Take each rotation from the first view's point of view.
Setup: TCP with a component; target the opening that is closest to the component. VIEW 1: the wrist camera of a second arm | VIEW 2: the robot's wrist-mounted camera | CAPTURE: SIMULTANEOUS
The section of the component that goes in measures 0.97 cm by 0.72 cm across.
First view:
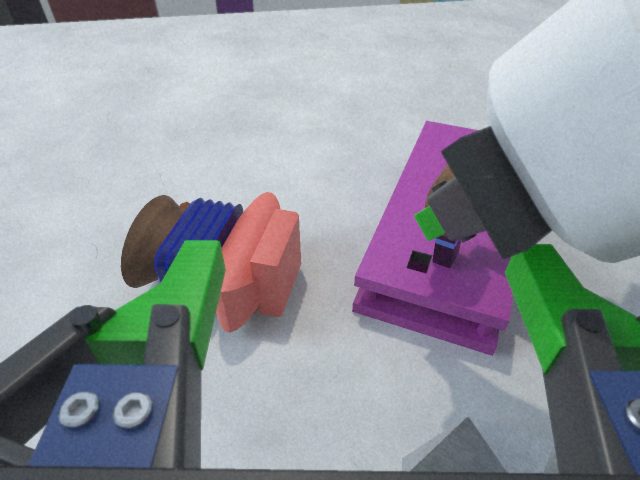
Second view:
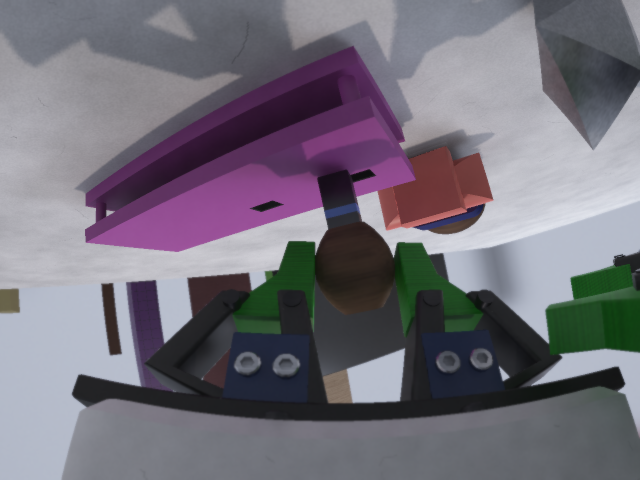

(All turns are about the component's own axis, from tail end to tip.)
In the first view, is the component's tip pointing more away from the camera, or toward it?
Away
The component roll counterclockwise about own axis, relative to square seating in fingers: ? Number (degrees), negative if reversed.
14
